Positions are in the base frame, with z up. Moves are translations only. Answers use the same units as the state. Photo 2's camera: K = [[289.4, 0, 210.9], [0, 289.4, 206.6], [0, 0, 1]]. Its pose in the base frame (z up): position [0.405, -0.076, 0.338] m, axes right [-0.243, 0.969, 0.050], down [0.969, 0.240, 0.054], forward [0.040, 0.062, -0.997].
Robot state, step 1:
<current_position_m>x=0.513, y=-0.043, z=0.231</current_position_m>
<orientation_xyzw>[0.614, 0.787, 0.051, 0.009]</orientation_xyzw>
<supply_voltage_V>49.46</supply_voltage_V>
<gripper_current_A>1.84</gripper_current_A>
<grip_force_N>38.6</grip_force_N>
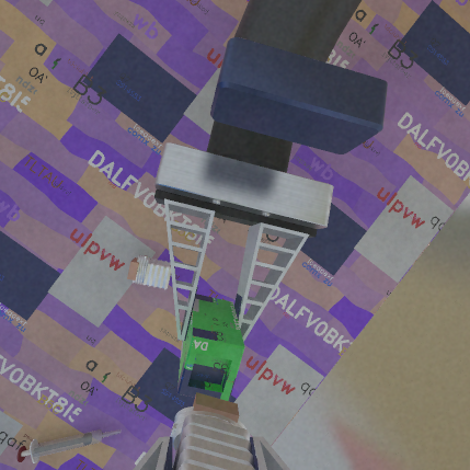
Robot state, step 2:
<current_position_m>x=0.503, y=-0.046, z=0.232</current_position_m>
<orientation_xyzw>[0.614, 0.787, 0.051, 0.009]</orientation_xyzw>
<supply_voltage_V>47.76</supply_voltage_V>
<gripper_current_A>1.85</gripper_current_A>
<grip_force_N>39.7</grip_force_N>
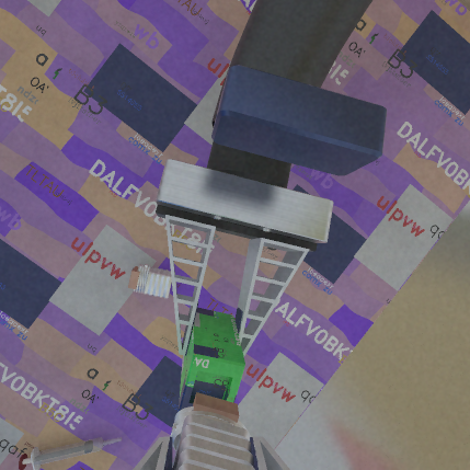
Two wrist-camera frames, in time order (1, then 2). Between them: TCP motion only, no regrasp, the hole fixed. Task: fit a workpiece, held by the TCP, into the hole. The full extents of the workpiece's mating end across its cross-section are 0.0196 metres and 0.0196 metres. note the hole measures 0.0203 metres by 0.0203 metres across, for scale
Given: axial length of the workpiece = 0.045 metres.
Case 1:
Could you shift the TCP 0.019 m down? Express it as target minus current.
x=0.000, y=0.000, z=-0.019
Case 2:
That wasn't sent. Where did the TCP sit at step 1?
x=0.513, y=-0.043, z=0.231
